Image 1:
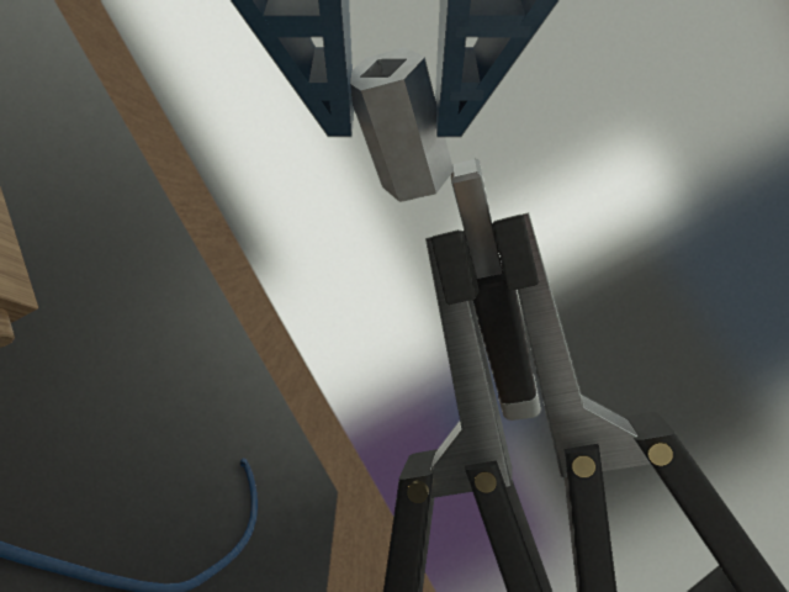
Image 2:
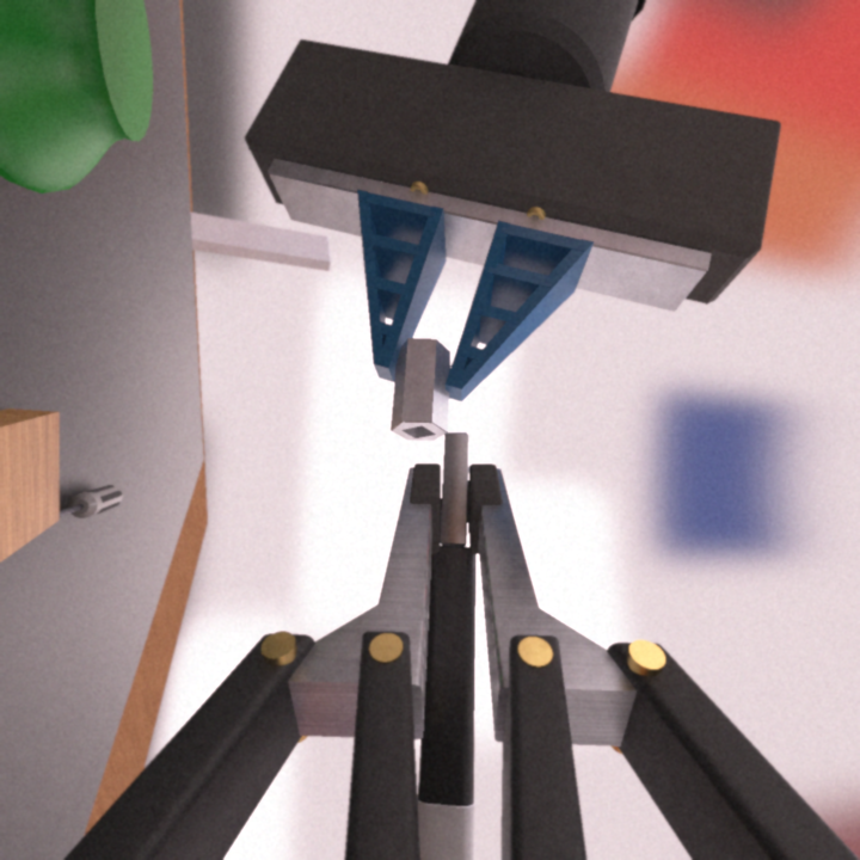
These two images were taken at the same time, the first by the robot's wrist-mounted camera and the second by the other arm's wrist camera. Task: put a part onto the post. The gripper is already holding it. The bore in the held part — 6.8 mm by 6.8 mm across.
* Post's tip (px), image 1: (464, 167)
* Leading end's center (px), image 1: (417, 180)
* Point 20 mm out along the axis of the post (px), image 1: (443, 76)
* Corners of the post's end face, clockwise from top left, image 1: (451, 163), (476, 157), (478, 172), (452, 178)
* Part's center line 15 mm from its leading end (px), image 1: (397, 115)
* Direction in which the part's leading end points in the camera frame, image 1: [0.28, 0.68, 0.68]
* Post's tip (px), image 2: (456, 435)
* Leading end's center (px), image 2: (418, 432)
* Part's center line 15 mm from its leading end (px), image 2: (422, 381)
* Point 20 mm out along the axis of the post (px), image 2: (458, 368)
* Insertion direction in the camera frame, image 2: [-0.05, 0.92, -0.38]
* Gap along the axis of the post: 0.2 mm
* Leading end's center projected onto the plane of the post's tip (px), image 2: (418, 432)
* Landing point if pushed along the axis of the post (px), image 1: (417, 180)
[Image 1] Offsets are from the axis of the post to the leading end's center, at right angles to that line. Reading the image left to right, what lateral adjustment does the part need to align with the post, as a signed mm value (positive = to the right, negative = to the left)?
+9.9 mm
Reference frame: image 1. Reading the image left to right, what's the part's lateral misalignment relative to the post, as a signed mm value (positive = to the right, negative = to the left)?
-9.9 mm
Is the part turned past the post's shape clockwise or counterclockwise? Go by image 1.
clockwise
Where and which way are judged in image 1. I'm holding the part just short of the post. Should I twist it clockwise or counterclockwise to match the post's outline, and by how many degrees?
Counterclockwise, 30.2 degrees.
